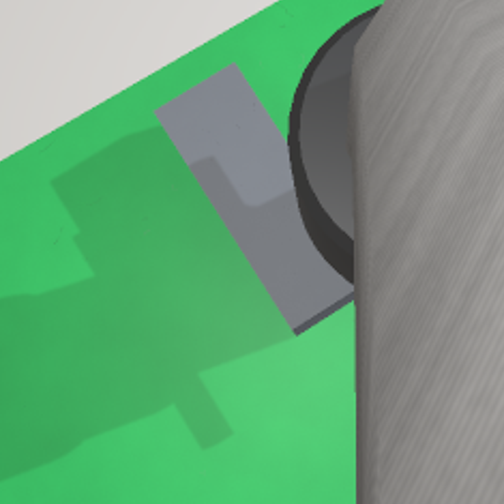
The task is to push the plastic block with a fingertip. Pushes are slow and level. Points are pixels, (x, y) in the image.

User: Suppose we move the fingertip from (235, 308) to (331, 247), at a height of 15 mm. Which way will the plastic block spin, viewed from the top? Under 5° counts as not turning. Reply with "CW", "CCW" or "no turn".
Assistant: CCW
